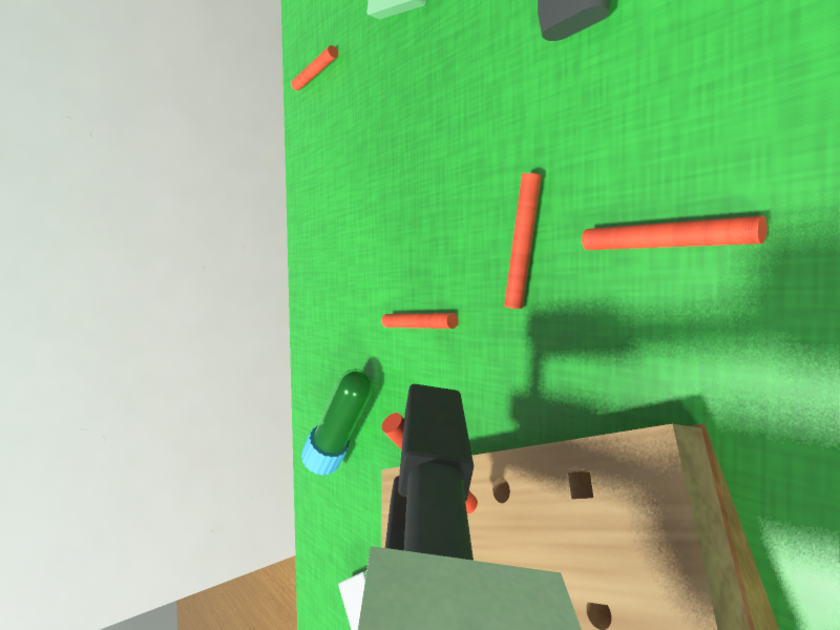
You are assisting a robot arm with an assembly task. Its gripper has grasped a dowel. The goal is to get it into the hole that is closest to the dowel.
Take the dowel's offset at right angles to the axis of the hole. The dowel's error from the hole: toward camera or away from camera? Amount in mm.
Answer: Away from camera, 3.8 mm.
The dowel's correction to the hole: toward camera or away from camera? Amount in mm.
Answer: Toward camera, 3.8 mm.
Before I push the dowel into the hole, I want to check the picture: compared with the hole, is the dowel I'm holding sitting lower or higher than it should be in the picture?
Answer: lower
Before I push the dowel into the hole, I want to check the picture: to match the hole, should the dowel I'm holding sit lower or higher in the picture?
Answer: higher
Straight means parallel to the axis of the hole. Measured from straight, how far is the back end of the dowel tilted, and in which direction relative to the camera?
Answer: 18°, toward the camera
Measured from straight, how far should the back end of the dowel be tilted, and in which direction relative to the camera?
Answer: 18°, away from the camera
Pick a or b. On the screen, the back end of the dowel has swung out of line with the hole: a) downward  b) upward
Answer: b
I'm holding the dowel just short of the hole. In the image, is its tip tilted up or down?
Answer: Down
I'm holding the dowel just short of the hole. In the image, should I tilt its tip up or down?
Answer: Up
